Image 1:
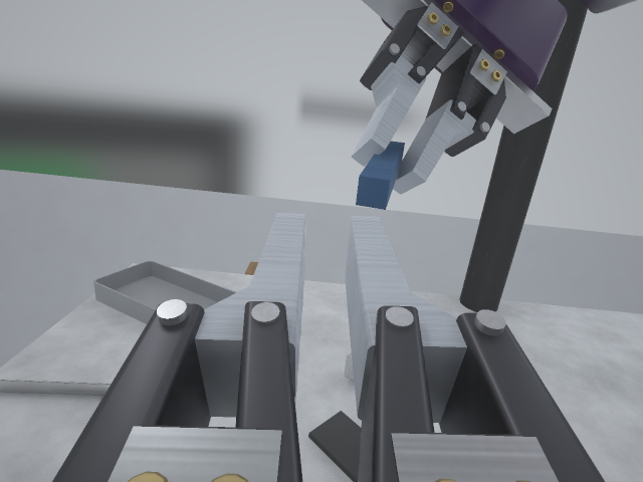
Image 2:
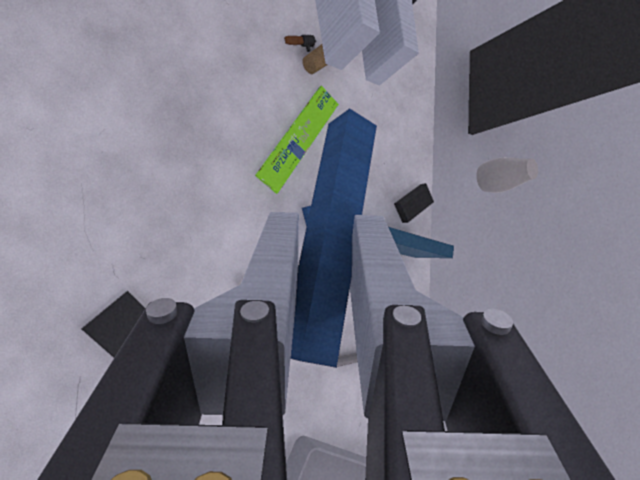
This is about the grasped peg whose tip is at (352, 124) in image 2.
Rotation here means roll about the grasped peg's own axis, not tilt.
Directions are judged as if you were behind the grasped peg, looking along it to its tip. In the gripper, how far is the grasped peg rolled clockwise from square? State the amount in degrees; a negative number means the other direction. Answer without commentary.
32
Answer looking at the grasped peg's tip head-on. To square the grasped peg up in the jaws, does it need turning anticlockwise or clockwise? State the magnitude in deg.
32° clockwise
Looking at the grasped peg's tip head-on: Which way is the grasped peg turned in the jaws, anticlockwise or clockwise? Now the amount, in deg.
32° anticlockwise
